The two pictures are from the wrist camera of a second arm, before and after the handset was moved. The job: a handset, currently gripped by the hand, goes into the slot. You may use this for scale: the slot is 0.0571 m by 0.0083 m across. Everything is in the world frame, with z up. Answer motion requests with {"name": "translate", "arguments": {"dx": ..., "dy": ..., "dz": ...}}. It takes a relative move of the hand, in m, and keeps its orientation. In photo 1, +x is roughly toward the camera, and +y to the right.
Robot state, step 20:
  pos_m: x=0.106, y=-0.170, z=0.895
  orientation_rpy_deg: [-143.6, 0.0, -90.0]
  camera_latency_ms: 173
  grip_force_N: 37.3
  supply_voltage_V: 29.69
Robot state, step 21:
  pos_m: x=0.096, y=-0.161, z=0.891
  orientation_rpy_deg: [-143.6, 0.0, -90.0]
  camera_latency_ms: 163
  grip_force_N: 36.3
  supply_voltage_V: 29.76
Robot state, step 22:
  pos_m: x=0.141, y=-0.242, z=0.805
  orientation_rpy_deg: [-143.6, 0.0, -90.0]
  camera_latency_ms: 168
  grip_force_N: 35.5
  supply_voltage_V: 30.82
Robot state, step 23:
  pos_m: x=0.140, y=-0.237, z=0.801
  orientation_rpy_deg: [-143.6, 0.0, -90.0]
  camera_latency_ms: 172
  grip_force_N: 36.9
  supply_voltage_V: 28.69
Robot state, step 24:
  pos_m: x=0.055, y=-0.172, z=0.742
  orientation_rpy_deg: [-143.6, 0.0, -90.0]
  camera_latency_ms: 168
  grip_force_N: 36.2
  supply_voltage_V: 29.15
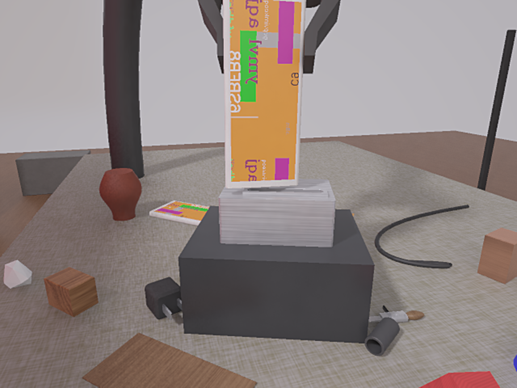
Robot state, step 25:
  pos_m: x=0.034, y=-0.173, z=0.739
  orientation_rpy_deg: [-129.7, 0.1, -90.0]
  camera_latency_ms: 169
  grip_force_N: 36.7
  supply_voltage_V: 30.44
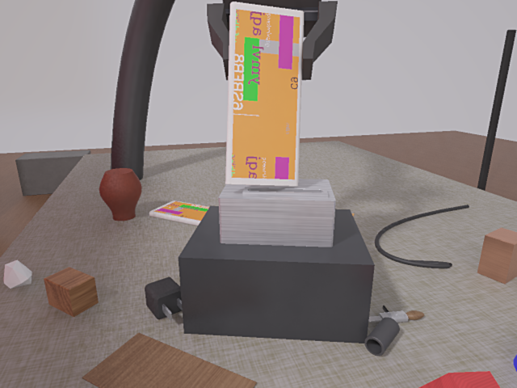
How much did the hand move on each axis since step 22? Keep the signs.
x=-0.107, y=0.069, z=-0.066
